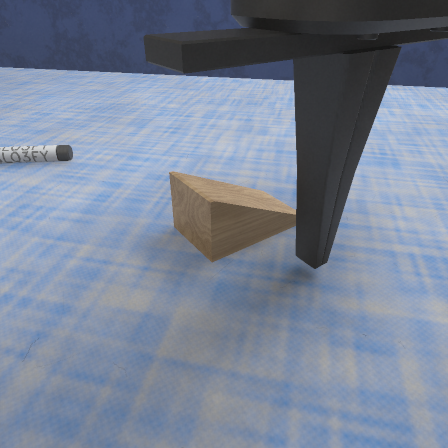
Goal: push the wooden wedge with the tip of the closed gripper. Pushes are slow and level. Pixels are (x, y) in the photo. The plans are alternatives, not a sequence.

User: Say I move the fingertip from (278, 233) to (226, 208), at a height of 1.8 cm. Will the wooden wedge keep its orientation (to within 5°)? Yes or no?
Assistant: No

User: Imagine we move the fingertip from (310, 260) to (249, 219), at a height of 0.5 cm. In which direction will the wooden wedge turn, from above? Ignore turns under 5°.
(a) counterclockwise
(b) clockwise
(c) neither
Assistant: a

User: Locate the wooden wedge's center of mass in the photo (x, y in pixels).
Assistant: (228, 211)

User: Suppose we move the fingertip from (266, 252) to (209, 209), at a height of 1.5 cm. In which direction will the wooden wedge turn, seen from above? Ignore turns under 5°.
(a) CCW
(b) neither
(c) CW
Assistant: c
